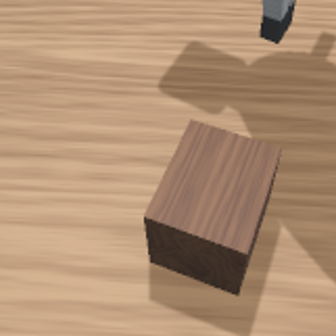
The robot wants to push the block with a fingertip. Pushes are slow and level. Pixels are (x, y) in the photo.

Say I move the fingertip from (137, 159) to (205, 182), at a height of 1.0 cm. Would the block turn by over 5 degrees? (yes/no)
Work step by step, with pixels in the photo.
In the photo, it goes mostly right.
The center of mass is at (214, 206). Projected to the push's height, it's at (213, 219).
The push's line passes above the center of mass.
Pushing right, above the center of mass, turns it clockwise.
Answer: yes
